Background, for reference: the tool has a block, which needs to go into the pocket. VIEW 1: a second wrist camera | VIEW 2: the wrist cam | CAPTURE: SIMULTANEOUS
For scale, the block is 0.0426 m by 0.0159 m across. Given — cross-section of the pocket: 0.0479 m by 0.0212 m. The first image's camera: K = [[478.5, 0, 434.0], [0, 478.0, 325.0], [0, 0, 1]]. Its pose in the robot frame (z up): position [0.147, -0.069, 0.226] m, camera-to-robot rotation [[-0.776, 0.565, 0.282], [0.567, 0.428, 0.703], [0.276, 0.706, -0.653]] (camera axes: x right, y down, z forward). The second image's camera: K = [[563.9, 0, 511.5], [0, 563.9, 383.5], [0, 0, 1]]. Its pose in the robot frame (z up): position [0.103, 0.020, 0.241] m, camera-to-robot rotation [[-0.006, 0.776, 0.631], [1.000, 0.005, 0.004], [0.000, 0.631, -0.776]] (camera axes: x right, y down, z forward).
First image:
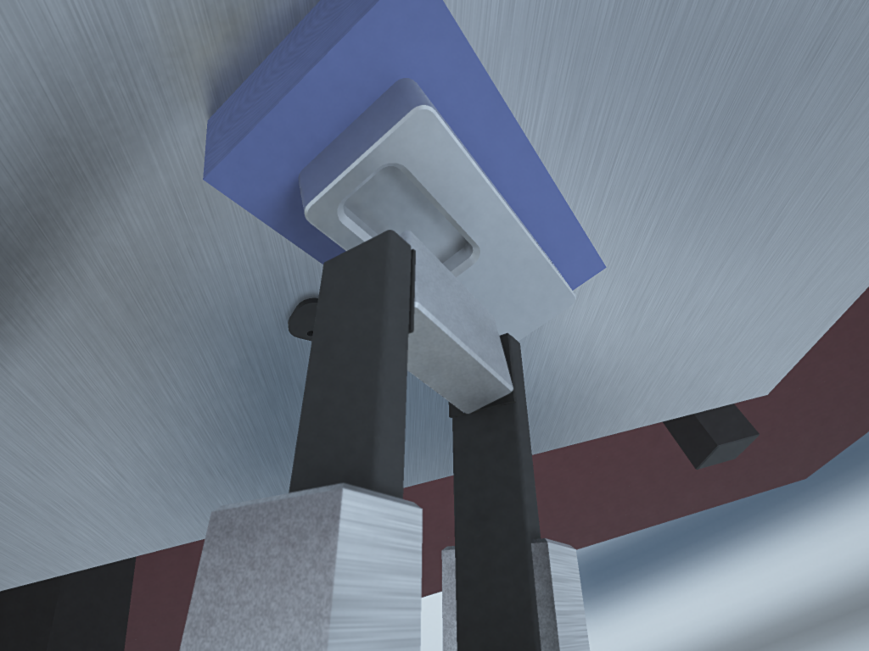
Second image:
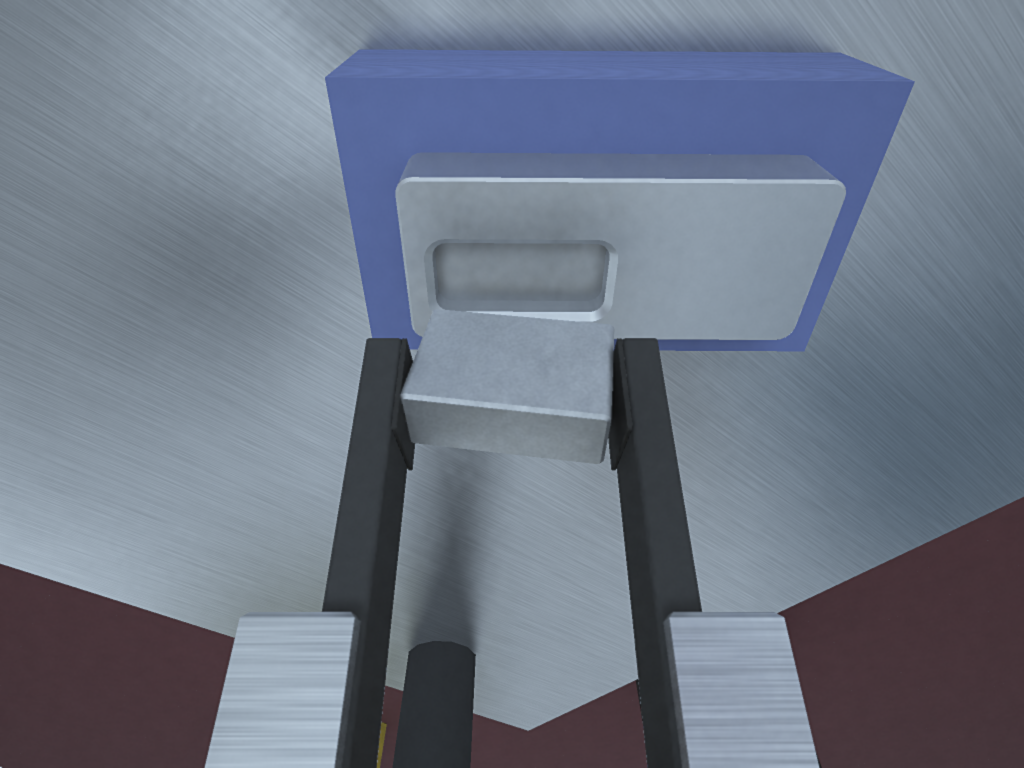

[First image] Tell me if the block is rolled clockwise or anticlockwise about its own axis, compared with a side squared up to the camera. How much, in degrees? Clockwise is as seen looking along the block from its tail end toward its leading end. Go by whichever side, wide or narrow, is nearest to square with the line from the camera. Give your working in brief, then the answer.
Across its leading end, its midline runs from (414, 303) to (453, 277)
Square to the camera, that would run from (408, 294) to (458, 287)
So it's rolled about 31° anticlockwise
Answer: 31 degrees anticlockwise
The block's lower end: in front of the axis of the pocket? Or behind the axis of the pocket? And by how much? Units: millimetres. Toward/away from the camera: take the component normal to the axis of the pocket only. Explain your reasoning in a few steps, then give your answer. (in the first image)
The first image: leading end at (433, 290), pocket at (415, 235)
The second image: leading end at (522, 340), pocket at (520, 282)
Let g be the gap along the axis, d the offset away from the first image's camera, and s the offset to the right in the first image
s ≈ -1.4 mm
In the first image it looks 16.4 mm out along the axis: 0.62 g + 0.78 d + 0.01 s = 16.4
In the second image it looks 0.0 mm across the axis (right is positive): 0.93 d + 0.37 s = 0.0
Solving: g = 25.8 mm, d = 0.6 mm
Answer: 0.6 mm behind
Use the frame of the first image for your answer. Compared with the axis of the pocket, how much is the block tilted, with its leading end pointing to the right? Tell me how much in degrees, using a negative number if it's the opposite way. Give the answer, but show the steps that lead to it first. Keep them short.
Leading end at (433, 290)
20 mm back along its center line: (440, 341)
If it were straight, that would be at (454, 341)
The difference has a component of 12.6 px to the left
At about 3.88 px/mm, that's 12.6 / 3.88 = 3.2 mm
Its tail end leans asin(3.2 / 20) = 9° that way, so its leading end points to the right
Answer: +9
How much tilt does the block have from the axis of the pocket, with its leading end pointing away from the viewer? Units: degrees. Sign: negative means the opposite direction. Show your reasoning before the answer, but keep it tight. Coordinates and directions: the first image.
Leading end at (433, 290)
20 mm back along its center line: (440, 341)
If it were straight, that would be at (454, 341)
The difference has a component of 4.7 px toward the viewer
At about 2.41 px/mm, that's 4.7 / 2.41 = 2.0 mm
Its tail end leans asin(2.0 / 20) = 6° that way, so its leading end points away from the viewer
Answer: +6
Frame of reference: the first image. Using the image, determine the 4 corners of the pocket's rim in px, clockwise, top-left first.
(338, 211), (392, 163), (479, 255), (432, 290)
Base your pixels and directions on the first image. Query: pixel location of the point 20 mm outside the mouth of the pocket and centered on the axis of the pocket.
(432, 275)
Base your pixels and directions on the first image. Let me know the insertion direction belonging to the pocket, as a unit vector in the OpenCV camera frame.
[-0.28, -0.71, 0.65]
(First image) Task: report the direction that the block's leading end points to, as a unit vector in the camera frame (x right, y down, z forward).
[-0.09, -0.70, 0.71]
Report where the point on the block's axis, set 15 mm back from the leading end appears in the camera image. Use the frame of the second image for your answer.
(513, 384)
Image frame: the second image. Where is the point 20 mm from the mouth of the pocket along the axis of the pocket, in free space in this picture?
(521, 322)
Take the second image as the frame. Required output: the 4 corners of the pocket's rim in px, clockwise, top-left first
(430, 246), (612, 247), (603, 315), (436, 315)
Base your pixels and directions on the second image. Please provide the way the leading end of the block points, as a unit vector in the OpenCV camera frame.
[0.15, -0.71, 0.69]
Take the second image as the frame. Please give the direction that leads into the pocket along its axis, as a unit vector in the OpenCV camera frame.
[0.00, -0.63, 0.78]
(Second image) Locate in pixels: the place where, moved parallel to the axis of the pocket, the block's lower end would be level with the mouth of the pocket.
(520, 287)
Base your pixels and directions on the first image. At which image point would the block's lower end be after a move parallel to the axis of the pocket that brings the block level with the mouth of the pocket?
(411, 238)
